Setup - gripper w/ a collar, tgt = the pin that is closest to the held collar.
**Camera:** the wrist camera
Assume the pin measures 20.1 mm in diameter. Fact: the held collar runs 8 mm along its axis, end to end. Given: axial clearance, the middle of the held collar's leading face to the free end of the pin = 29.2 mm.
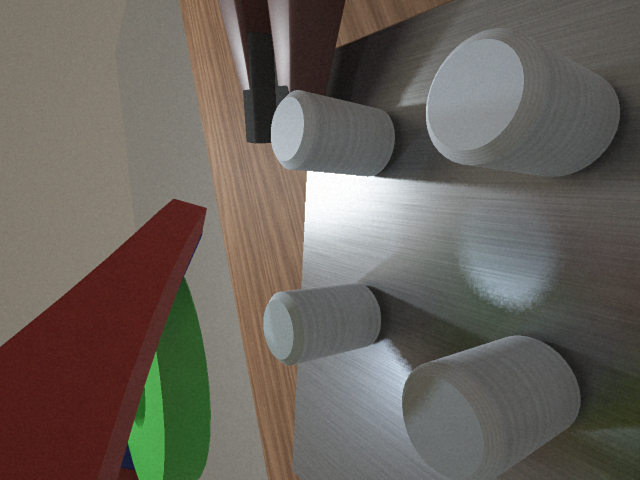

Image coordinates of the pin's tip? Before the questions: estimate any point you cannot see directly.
[277, 329]

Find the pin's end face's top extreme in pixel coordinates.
[272, 300]

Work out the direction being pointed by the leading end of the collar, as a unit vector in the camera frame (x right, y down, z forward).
[0.81, -0.07, 0.58]

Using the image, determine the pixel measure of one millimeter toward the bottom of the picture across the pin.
3.7

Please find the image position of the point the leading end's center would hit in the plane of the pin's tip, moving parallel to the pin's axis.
[281, 336]

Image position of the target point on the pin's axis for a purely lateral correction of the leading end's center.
[166, 349]

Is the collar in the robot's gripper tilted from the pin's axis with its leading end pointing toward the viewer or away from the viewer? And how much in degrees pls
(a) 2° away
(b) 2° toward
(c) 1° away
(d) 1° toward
b

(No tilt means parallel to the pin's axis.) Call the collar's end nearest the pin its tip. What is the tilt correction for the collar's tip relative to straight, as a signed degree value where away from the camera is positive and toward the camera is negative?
+2°

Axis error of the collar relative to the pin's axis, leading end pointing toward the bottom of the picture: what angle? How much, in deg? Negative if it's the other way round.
-2

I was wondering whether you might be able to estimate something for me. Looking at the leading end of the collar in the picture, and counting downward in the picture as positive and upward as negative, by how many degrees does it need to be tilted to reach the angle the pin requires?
+2°

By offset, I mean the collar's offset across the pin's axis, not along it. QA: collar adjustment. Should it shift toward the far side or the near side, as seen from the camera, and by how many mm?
Far side, 1.5 mm

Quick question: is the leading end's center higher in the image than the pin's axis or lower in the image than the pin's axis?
lower

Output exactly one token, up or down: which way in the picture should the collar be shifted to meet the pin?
up
